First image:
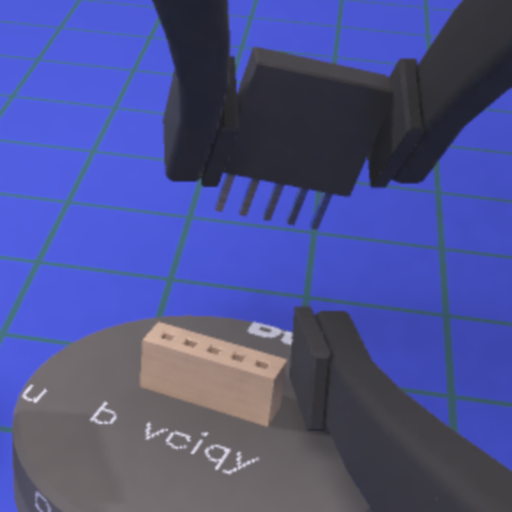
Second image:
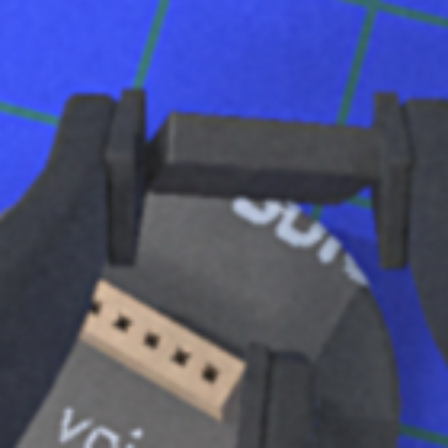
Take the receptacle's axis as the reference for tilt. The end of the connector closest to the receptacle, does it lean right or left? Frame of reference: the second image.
It leans left.
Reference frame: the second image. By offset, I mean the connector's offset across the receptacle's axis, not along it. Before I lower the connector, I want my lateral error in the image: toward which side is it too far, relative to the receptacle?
The right.
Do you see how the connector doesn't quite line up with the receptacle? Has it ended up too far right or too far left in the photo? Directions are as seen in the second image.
It's ended up too far right.
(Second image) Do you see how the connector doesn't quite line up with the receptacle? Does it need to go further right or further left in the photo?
It needs to go further left.
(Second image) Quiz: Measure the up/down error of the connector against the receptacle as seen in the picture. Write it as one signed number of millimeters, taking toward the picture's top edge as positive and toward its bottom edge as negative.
+12.1 mm
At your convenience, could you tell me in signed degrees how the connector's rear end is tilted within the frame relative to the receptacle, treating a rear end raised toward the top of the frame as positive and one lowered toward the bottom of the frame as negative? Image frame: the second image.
-6.9°
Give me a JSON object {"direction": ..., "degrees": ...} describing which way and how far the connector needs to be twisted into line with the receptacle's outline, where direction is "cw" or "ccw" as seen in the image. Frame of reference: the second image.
{"direction": "cw", "degrees": 28.9}
